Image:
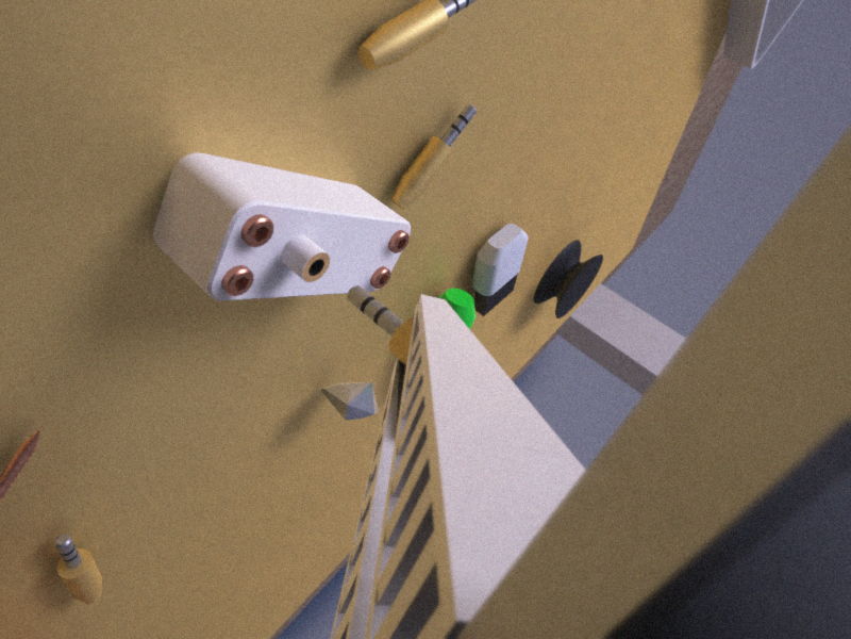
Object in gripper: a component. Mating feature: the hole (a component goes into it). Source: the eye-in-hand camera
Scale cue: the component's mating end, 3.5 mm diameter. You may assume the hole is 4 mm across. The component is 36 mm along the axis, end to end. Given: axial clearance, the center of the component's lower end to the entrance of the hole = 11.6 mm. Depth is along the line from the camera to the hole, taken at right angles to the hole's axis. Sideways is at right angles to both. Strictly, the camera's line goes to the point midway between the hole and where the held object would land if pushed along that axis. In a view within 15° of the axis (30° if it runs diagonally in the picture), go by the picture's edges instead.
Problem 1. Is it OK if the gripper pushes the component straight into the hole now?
No. Shift the component 0.8 mm toward the bottom of the picture and 2.7 mm to the far side. Then slide it straight in.
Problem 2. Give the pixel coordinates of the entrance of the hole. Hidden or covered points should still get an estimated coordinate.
(316, 267)
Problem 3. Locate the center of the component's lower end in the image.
(352, 291)
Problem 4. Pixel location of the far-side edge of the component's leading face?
(354, 293)
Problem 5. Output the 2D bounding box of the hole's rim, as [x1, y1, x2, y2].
[308, 258, 324, 275]
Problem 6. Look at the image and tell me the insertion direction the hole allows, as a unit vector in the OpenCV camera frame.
[-0.72, -0.57, 0.39]
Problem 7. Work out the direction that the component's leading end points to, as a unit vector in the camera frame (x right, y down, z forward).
[-0.72, -0.57, 0.39]
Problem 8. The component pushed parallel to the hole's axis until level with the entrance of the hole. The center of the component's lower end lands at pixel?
(312, 259)
